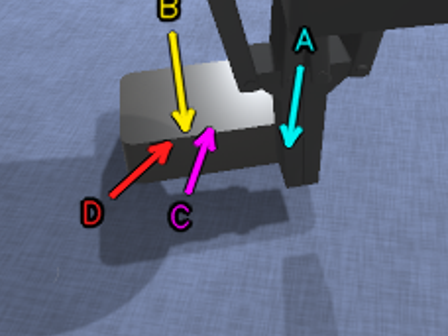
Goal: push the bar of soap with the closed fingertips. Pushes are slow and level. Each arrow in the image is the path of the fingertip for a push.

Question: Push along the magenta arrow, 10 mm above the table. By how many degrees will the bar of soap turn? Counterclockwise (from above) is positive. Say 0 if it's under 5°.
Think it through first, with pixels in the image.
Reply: The push goes from (188, 191) to (209, 131).
In the image, it goes mostly up.
The center of mass is at (210, 115).
The push's line passes through the center of mass.
Pushing up, through the center of mass, slides it with almost no turn.
Answer: 0
